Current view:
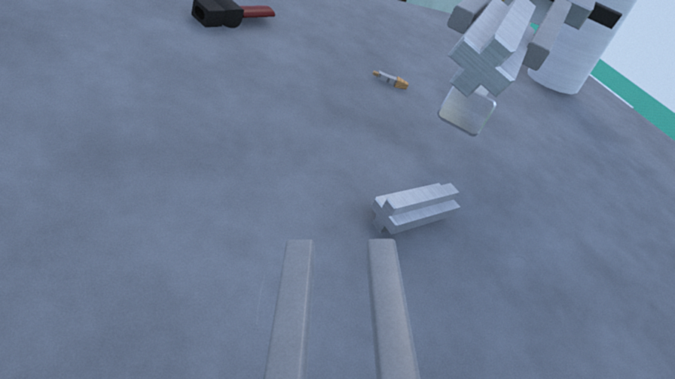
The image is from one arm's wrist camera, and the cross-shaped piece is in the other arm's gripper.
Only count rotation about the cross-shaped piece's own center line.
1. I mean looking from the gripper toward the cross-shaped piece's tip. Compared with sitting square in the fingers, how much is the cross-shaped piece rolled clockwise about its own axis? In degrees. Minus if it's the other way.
-15
